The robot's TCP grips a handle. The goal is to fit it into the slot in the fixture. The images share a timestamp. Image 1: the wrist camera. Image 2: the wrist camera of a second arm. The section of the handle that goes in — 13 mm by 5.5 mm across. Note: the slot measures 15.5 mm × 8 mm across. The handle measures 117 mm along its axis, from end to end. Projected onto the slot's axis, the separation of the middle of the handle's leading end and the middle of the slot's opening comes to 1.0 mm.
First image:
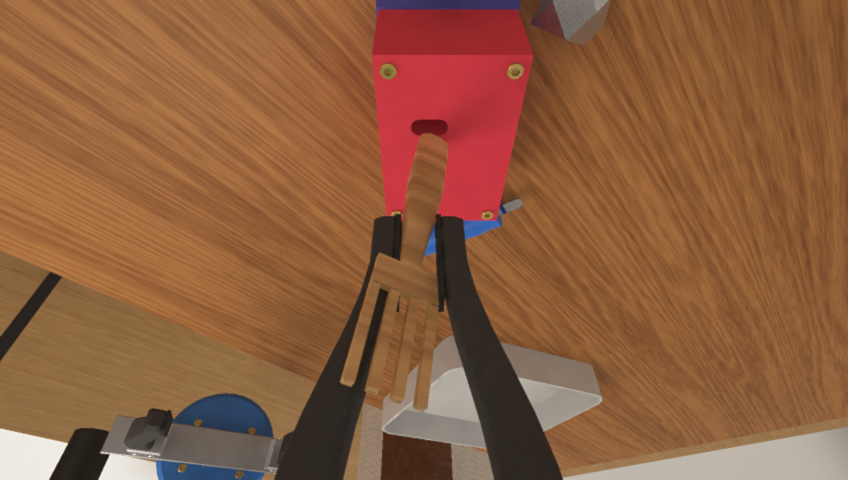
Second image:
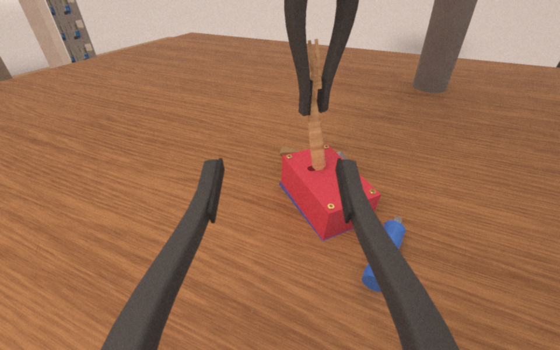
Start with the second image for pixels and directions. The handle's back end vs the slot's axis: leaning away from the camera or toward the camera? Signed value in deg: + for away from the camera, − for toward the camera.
6

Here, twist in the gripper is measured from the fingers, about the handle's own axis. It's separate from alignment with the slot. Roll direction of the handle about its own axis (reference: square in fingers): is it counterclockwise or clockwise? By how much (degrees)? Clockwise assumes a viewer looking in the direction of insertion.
clockwise, 25°

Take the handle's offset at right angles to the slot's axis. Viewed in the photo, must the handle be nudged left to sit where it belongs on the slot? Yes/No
Yes

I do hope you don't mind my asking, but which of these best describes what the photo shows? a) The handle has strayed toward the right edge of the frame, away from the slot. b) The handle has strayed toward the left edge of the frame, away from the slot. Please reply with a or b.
a

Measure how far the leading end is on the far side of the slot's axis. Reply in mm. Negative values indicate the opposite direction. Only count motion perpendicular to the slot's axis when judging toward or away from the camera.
-2.6

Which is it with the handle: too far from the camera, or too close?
Too close to the camera, 2.6 mm.

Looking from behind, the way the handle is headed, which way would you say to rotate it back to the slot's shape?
Counterclockwise.

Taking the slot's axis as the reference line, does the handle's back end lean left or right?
left

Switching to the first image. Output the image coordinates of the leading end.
(434,139)

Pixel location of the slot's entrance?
(429,127)

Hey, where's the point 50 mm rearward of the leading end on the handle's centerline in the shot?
(421,207)

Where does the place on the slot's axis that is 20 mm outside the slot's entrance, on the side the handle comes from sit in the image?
(430,160)

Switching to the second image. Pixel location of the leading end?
(319,169)

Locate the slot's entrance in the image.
(314,167)

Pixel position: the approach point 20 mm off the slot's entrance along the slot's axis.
(316,151)

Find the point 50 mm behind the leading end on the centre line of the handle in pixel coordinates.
(314,122)

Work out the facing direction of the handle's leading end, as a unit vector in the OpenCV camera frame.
[0.16, 0.83, 0.53]

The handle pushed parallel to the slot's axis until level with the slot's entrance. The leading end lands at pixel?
(319,170)

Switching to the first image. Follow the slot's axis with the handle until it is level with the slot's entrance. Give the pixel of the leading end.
(434,137)
